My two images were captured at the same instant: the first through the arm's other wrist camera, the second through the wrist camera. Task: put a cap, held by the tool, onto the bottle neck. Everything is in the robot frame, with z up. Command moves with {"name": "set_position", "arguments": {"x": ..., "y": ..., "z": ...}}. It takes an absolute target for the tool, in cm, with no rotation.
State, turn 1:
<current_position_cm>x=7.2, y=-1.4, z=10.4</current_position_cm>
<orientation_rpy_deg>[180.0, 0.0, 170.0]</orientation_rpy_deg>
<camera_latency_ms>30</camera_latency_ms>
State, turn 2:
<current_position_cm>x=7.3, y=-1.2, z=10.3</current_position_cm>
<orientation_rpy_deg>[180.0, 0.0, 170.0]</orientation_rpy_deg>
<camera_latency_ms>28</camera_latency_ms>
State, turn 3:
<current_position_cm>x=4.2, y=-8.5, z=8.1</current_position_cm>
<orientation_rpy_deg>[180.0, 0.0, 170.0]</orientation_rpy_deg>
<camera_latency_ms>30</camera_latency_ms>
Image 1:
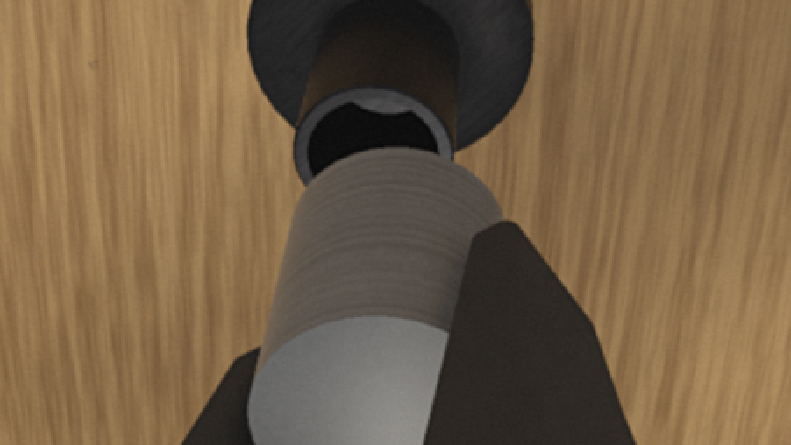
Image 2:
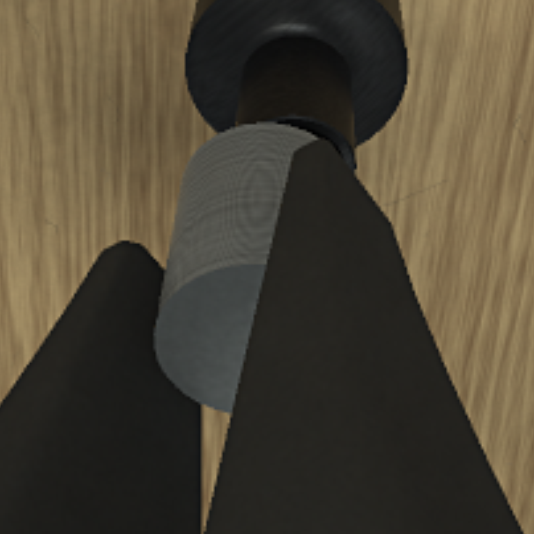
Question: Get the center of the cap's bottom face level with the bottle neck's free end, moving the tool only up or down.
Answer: {"name": "set_position", "arguments": {"x": 4.2, "y": -8.5, "z": 7.2}}
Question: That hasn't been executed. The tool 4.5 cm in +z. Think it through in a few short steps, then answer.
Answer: Now at x=4.2, y=-8.5, z=8.1
Move by x=0.0, y=0.0, z=4.5
x: 4.2 + 0.0 = 4.2
y: -8.5 + 0.0 = -8.5
z: 8.1 + 4.5 = 12.6
So: {"name": "set_position", "arguments": {"x": 4.2, "y": -8.5, "z": 12.6}}
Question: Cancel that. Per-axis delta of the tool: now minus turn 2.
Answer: x=-3.1, y=-7.3, z=-2.2
